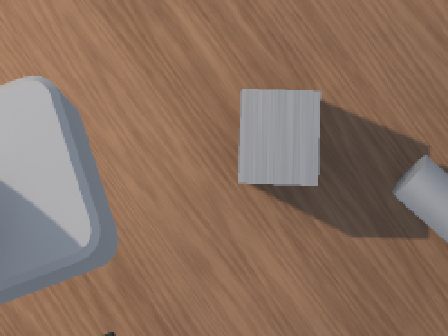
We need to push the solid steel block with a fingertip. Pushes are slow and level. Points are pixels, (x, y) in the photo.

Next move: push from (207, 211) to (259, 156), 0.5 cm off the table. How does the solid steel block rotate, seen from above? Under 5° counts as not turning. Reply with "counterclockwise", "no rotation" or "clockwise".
no rotation
